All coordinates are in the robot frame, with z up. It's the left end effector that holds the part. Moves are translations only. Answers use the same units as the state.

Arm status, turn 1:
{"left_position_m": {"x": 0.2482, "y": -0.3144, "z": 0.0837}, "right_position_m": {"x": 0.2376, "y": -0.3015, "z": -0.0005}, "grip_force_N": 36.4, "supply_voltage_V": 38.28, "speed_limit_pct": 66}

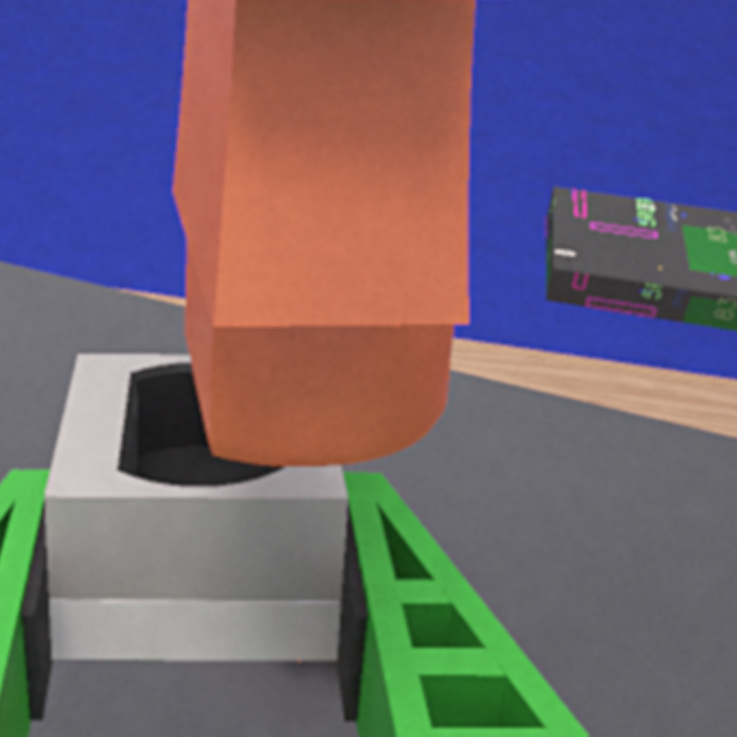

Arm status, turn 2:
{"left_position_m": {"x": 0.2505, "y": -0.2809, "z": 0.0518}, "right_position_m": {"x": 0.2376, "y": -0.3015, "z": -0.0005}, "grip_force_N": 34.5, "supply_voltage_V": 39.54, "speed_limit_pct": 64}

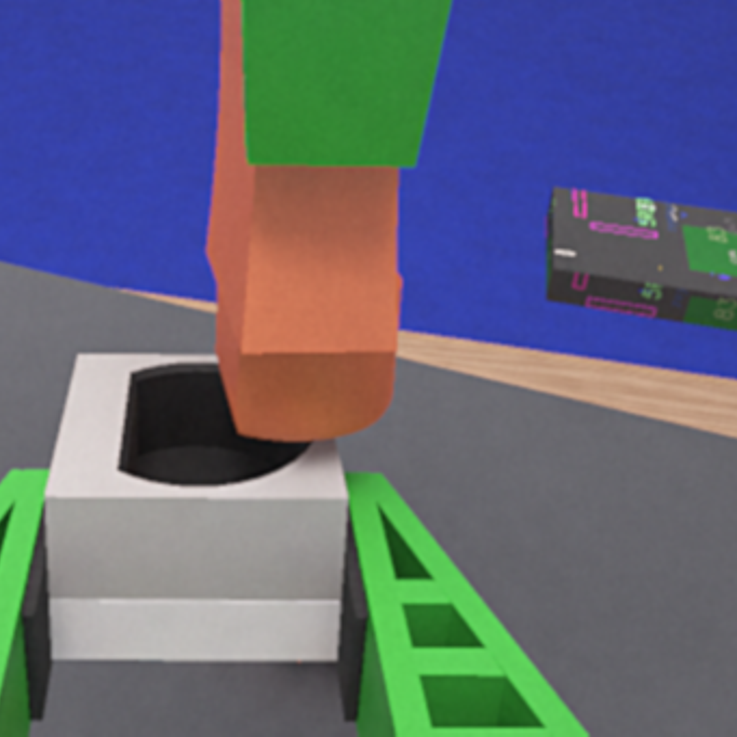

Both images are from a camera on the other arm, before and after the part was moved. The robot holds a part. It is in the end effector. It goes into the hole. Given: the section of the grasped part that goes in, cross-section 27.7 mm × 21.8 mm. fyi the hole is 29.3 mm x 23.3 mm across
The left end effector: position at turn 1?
{"x": 0.2482, "y": -0.3144, "z": 0.0837}

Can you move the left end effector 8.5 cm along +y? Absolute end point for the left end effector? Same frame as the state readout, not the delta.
{"x": 0.2505, "y": -0.1959, "z": 0.0518}
